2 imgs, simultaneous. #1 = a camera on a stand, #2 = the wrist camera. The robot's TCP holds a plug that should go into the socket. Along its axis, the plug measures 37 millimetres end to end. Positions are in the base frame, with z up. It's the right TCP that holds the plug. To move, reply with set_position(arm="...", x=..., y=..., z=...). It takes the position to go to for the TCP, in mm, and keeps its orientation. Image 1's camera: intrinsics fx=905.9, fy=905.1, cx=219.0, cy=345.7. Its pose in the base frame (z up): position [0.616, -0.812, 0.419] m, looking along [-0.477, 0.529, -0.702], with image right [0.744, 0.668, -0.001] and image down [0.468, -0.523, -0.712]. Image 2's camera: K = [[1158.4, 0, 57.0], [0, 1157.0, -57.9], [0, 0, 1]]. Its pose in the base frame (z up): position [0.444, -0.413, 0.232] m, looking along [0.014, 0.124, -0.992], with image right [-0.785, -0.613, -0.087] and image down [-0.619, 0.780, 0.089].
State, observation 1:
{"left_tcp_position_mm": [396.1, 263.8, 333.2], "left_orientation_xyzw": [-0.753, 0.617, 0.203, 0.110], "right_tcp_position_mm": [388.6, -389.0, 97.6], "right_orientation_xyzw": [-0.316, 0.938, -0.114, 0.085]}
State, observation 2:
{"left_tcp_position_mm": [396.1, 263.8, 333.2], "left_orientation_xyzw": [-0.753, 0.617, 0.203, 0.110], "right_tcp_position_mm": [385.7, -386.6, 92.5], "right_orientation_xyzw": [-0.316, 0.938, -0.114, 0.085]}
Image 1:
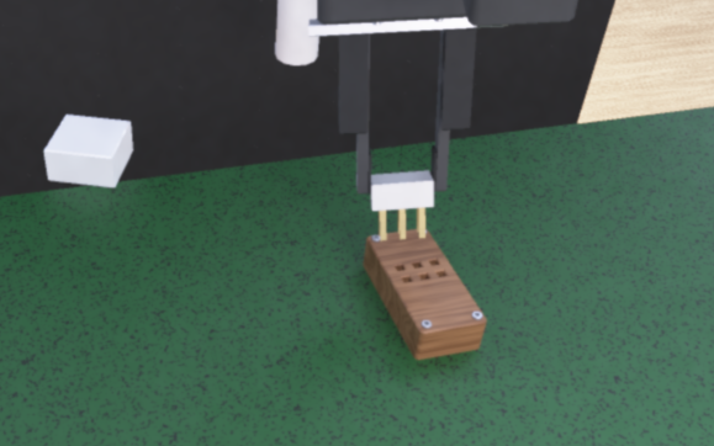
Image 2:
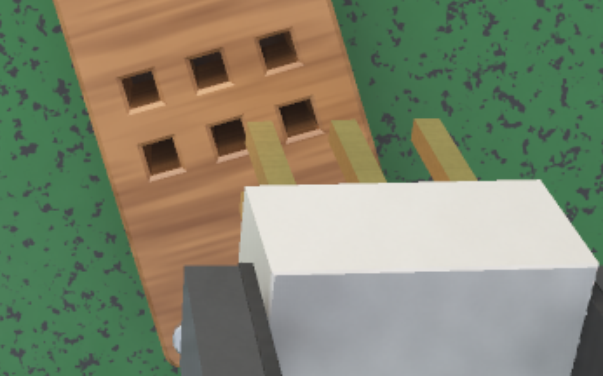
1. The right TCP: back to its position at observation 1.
set_position(arm="right", x=388.6, y=-389.0, z=97.6)
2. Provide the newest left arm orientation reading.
[-0.753, 0.617, 0.203, 0.110]
